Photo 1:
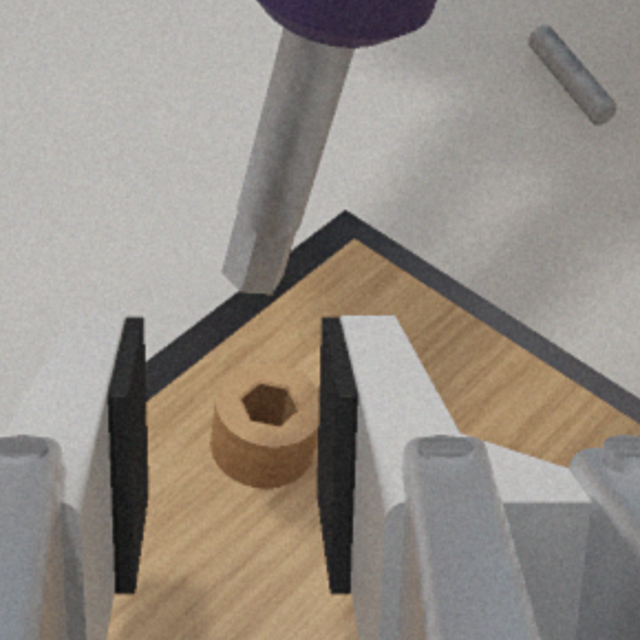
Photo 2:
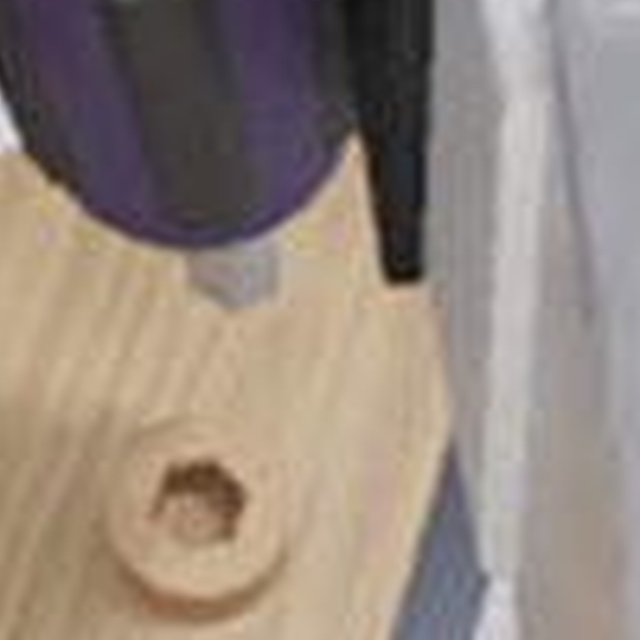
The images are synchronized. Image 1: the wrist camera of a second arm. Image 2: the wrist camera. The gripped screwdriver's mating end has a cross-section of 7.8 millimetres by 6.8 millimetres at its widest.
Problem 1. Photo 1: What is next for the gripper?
Swing the gripped screwdriver's tail end 6° left and 4° toward the camera, pivoting on its bottom. Twist it 19° clockwise, as seen from its tail end. Move the gripped screwdriver 5 mm right and 8 mm away from the camera. Then push it straight in.
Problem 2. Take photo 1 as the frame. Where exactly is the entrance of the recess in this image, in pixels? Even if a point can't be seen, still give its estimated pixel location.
(269, 403)
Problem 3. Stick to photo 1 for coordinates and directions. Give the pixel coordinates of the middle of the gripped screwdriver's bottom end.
(251, 277)
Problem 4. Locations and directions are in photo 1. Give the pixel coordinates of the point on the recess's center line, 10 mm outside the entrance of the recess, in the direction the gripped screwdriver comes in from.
(277, 358)
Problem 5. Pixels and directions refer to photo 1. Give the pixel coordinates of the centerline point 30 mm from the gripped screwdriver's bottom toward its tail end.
(310, 70)
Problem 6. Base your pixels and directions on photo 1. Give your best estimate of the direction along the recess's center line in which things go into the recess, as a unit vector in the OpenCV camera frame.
[-0.09, 0.62, 0.78]
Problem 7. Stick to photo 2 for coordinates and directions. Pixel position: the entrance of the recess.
(198, 502)
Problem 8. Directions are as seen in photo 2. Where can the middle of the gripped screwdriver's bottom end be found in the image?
(236, 268)
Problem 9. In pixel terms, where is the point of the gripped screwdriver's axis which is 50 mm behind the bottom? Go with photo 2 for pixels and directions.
(182, 41)
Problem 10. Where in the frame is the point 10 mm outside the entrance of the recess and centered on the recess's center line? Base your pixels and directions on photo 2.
(198, 467)
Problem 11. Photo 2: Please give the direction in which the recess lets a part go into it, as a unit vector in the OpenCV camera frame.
[0.02, 0.48, 0.88]
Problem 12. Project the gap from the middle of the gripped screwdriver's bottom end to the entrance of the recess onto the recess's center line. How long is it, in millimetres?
33 mm
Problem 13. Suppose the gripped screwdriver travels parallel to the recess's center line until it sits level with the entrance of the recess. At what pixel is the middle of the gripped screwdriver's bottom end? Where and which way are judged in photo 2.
(232, 404)
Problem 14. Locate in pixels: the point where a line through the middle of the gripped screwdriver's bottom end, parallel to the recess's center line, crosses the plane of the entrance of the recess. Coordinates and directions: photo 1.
(228, 437)
